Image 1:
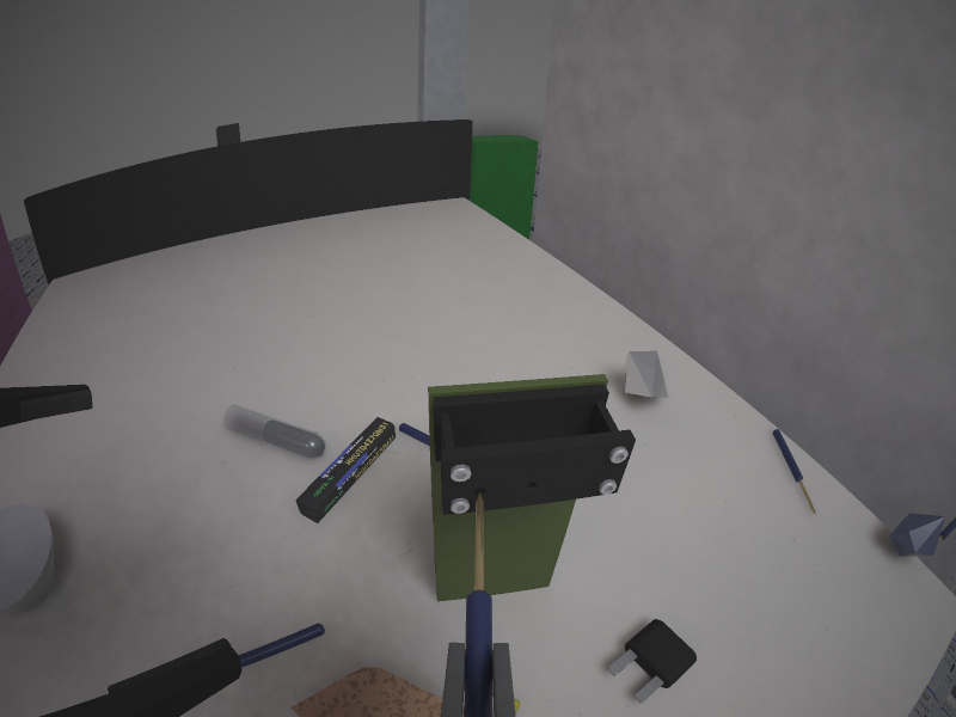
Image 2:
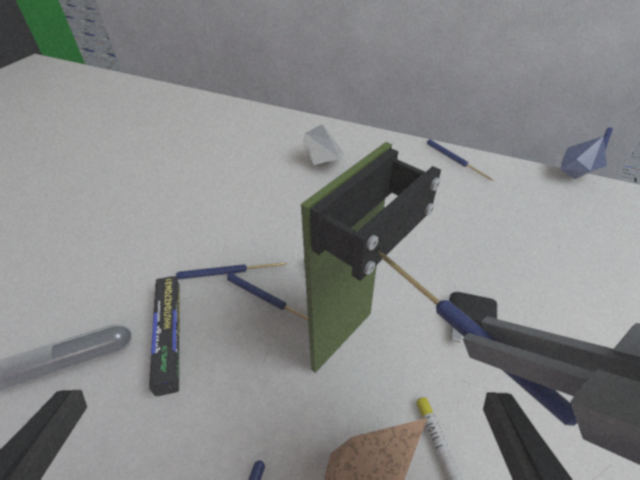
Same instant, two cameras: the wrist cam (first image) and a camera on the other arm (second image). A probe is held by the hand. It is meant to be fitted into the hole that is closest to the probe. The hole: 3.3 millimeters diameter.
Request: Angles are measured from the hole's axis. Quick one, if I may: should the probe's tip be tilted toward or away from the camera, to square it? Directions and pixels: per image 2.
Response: Toward

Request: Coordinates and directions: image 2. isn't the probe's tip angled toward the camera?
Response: no

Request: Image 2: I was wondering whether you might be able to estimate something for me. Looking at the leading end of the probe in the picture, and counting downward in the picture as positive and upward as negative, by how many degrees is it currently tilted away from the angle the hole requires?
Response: -10°

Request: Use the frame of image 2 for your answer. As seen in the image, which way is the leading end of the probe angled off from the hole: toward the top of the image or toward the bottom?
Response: top
